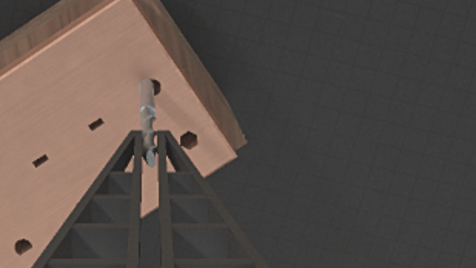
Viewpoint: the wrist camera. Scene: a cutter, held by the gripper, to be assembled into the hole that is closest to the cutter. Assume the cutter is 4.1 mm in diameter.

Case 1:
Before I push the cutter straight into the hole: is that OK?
No. Tilt the cutter's tail end 3° up in the image, pivoting on its leading end. Shift the cutter 1.9 mm right and 1.0 mm down in the image. Then slide it straight in.
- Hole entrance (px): [152, 87]
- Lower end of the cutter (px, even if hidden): [146, 85]
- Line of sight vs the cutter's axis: 17°
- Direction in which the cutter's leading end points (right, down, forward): [-0.02, -0.23, 0.97]
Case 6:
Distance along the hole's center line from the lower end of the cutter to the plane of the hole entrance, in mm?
Hard to tell when looking along the axis: about 0 to 8 mm. A side view would help.
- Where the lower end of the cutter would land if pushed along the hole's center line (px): [145, 84]
